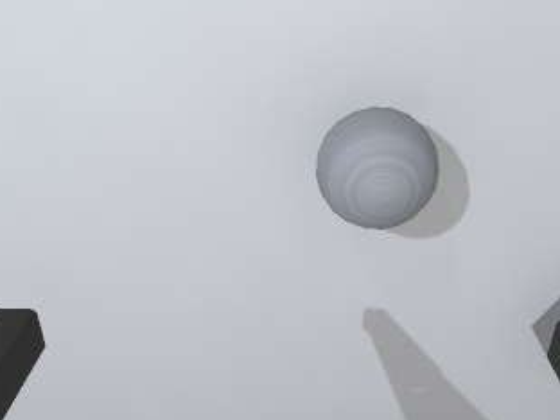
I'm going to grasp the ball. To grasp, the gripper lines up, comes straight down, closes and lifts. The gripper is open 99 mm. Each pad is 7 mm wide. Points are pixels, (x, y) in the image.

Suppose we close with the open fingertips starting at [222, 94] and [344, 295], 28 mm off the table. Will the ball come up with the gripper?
No.
